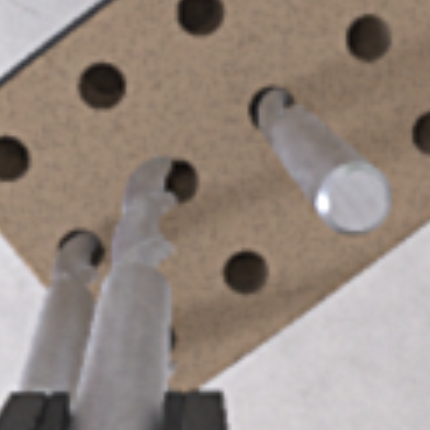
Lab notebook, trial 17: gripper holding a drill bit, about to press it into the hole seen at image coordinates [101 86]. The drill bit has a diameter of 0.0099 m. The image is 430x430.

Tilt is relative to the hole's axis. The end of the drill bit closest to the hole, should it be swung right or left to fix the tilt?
It should be swung left.
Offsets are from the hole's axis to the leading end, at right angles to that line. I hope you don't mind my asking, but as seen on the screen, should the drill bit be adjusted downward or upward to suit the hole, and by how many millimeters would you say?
Upward, 16.1 mm
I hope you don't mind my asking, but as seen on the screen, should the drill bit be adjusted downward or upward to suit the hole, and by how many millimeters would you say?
Upward, 16.1 mm
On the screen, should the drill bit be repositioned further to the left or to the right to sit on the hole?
It should be repositioned further to the left.
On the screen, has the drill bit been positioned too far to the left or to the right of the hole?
It has been positioned too far to the right.
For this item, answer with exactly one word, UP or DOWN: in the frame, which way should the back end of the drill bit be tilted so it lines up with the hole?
UP
